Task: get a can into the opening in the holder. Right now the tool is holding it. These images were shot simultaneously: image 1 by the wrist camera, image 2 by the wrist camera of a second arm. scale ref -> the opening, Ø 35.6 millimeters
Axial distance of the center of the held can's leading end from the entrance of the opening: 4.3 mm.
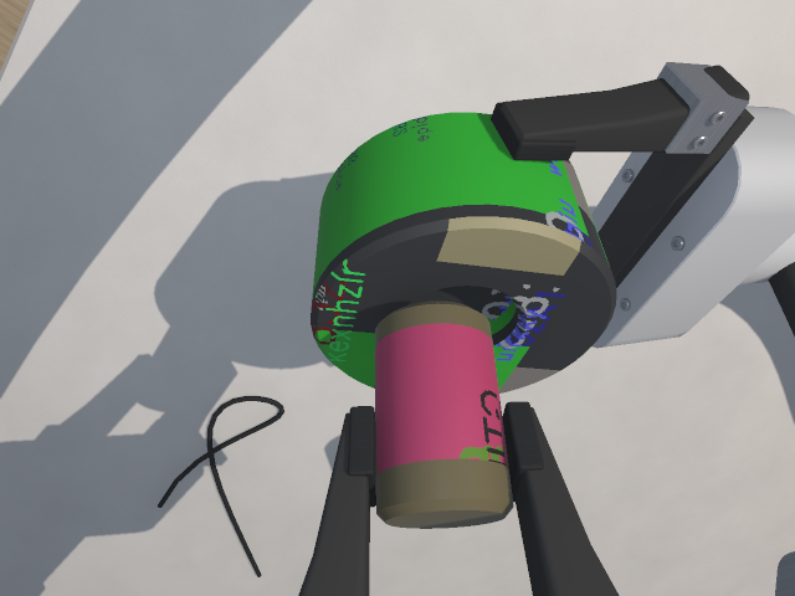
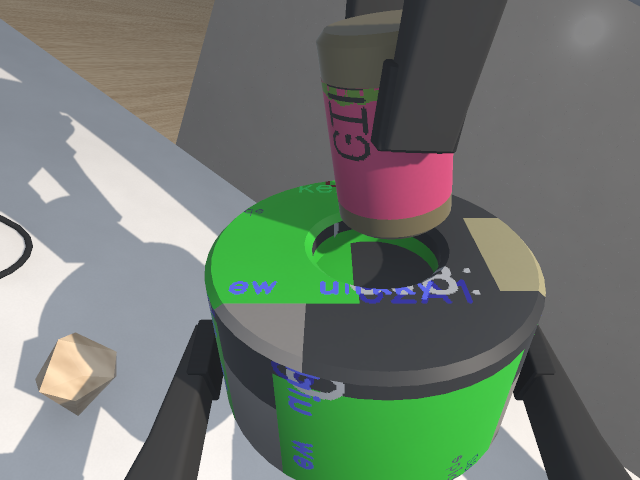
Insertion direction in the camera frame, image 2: [0.00, 0.83, 0.55]
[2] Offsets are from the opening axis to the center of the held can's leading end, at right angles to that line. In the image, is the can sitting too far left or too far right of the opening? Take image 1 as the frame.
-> Left
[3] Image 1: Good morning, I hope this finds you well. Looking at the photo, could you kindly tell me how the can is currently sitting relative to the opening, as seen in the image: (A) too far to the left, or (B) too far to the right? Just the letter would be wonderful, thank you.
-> A
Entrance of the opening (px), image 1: [458, 328]
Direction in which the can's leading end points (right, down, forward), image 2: [0.13, 0.81, 0.57]
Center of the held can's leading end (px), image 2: [394, 211]
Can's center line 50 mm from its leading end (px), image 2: [384, 22]
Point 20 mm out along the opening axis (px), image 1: [466, 389]
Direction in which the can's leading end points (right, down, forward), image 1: [-0.04, -0.86, 0.50]
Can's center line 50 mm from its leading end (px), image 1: [445, 519]
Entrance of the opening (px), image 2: [376, 243]
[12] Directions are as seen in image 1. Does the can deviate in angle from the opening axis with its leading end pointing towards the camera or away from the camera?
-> Towards
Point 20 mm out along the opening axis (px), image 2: [380, 176]
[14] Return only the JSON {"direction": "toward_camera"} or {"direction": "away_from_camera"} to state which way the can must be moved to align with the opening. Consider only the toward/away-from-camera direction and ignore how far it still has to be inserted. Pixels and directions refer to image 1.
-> {"direction": "away_from_camera"}
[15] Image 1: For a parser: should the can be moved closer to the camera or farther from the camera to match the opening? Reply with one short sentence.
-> It should be moved farther from the camera.
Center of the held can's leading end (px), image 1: [432, 326]
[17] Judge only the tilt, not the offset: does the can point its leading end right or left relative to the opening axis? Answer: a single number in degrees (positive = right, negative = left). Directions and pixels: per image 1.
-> 1
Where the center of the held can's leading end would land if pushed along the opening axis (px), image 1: [431, 313]
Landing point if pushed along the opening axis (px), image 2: [393, 224]
